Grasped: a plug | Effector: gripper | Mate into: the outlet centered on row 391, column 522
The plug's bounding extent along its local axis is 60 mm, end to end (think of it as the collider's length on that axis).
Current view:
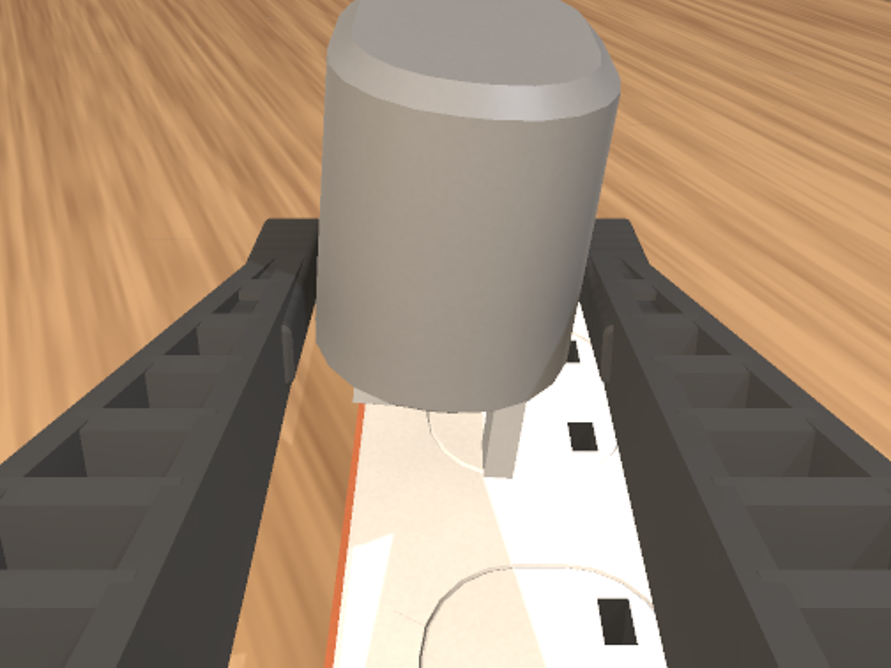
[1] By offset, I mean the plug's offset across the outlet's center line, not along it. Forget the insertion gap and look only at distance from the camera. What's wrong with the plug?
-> Too close to the camera.
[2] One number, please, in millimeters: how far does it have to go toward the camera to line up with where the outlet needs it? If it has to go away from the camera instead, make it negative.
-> -22 mm
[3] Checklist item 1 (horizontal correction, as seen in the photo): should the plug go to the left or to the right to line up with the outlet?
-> Right
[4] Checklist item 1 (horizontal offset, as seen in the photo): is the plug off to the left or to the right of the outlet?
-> Left
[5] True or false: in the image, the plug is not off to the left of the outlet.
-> False
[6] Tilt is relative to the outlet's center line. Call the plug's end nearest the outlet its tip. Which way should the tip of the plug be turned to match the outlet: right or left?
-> Right
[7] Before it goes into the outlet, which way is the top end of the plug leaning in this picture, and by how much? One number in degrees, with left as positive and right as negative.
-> -6°
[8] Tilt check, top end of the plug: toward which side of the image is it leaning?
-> Right
